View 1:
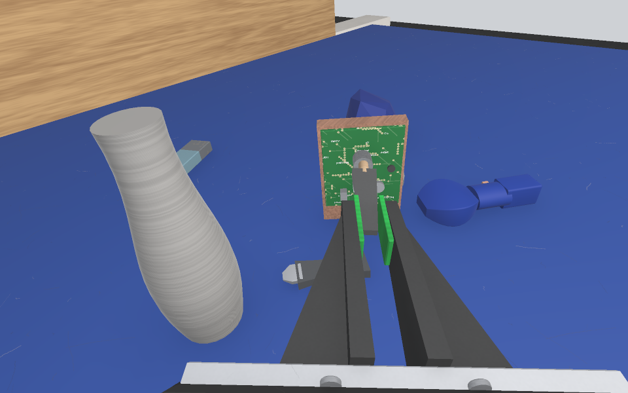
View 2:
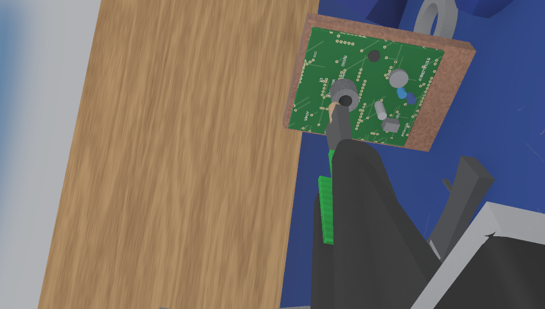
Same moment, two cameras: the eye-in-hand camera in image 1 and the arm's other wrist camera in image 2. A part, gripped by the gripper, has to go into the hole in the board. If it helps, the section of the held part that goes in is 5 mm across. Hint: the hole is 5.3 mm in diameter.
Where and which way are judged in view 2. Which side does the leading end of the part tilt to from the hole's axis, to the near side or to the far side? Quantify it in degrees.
2.2 degrees to the near side
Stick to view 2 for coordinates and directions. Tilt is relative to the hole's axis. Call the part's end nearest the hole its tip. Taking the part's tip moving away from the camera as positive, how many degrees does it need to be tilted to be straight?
2.2°
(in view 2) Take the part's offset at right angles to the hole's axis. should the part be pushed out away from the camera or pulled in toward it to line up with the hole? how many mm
pushed out away from the camera, 1 mm
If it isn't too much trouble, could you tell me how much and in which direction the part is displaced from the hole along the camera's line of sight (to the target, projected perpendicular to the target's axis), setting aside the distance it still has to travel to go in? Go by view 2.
1 mm toward the camera
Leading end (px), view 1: [363, 164]
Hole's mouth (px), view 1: [363, 166]
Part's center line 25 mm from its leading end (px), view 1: [365, 193]
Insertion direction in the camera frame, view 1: [0.02, -0.60, 0.80]
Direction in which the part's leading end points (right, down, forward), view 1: [0.07, -0.60, 0.79]
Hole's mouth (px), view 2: [345, 101]
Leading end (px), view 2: [334, 107]
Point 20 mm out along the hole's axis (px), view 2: [351, 130]
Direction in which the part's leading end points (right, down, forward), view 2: [0.02, -0.63, 0.78]
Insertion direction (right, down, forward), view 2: [0.01, -0.60, 0.80]
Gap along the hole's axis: 5 mm
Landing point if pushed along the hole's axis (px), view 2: [333, 100]
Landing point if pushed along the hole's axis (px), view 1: [362, 159]
